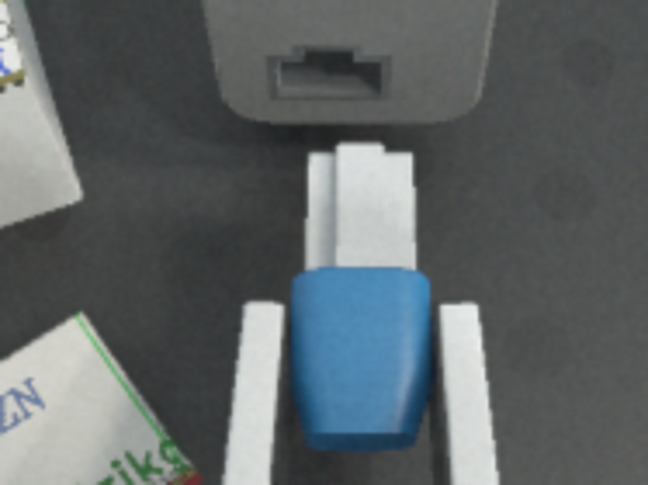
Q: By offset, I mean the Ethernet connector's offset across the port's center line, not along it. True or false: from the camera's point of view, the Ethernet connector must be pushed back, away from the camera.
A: False

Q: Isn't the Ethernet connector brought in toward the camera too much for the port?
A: No

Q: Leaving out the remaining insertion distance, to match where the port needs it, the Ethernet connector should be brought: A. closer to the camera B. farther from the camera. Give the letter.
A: A

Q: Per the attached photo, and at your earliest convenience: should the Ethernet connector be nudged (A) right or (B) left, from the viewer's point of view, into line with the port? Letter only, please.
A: B

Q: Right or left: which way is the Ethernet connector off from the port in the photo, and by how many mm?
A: Right, 4 mm
